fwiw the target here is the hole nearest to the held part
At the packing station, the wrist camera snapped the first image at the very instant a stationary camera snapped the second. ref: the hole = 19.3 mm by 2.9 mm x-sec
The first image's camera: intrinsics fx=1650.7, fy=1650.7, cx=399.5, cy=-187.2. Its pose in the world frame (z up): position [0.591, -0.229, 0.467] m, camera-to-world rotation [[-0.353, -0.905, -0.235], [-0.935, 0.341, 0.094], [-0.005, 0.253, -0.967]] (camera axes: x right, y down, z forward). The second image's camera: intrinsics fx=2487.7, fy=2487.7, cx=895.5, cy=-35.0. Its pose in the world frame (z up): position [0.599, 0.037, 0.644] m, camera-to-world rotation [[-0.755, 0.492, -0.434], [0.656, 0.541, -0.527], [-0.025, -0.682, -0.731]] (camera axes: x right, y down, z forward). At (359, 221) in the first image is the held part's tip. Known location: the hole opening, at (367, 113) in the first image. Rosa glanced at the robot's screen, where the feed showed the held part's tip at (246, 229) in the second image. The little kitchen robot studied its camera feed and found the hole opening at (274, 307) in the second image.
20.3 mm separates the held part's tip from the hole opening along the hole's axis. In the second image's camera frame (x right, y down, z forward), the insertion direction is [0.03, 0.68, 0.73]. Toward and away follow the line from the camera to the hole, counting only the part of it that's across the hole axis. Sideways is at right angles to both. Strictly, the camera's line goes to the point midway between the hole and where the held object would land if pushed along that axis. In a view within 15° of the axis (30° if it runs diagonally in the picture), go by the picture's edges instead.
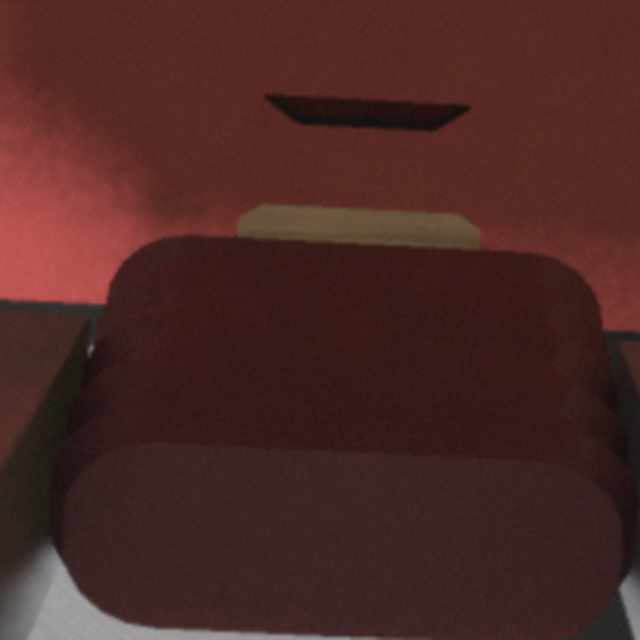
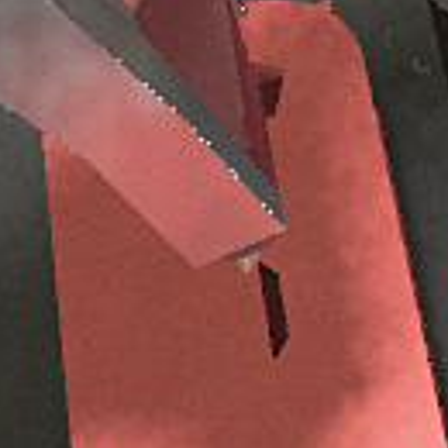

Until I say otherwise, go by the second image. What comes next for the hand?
It's lined up and straight, so push it straight in.
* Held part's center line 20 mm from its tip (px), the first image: (352, 365)
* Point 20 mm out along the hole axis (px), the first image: (361, 219)
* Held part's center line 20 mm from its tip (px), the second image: (217, 145)
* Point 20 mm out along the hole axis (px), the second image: (246, 230)
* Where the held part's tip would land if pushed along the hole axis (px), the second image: (274, 308)
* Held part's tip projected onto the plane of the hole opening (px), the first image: (366, 114)
